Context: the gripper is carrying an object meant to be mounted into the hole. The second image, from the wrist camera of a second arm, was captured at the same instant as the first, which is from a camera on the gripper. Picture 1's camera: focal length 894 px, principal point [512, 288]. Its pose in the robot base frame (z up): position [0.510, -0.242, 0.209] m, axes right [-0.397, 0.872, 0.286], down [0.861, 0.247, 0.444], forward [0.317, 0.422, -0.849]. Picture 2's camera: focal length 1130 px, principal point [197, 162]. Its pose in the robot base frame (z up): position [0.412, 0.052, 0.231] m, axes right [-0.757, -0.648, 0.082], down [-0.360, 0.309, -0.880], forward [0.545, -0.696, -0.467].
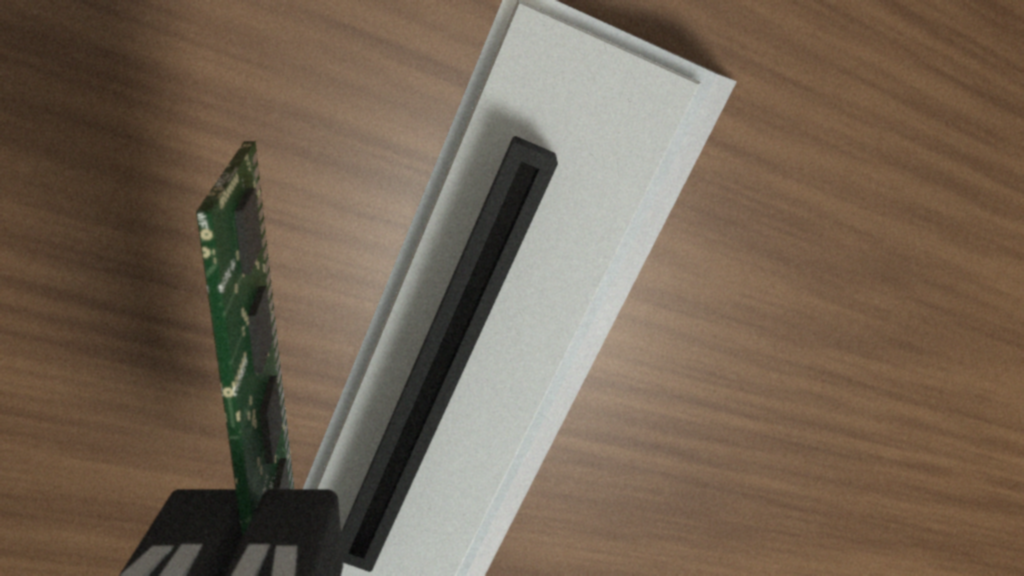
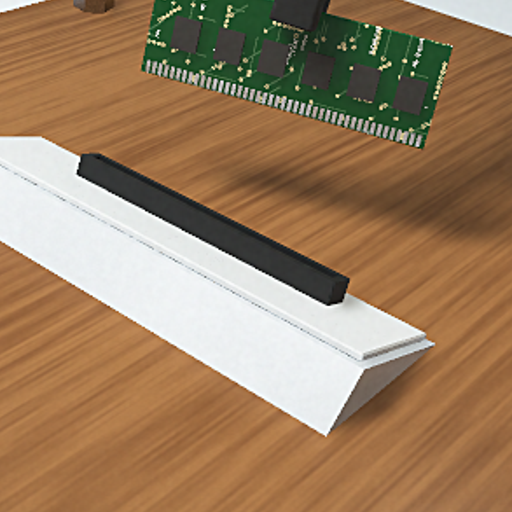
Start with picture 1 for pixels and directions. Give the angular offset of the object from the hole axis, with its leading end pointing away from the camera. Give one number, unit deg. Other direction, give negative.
-1
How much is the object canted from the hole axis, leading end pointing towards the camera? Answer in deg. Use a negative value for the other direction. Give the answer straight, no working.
1
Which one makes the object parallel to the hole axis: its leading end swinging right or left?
Right
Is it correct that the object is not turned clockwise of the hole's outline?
Yes
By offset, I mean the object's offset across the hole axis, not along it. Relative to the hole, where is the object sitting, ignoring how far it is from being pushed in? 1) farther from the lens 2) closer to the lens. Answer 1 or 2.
2
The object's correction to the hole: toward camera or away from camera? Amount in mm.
Away from camera, 1 mm.
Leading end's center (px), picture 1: [281, 418]
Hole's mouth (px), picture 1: [435, 377]
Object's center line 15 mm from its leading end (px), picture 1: [268, 473]
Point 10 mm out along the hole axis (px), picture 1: [431, 400]
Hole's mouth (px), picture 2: [206, 212]
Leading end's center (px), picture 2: [278, 108]
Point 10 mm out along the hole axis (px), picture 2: [216, 180]
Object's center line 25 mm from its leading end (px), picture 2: [297, 29]
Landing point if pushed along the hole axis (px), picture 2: [248, 206]
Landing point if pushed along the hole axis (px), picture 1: [322, 337]
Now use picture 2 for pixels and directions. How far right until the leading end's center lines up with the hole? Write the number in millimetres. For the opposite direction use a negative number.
-12
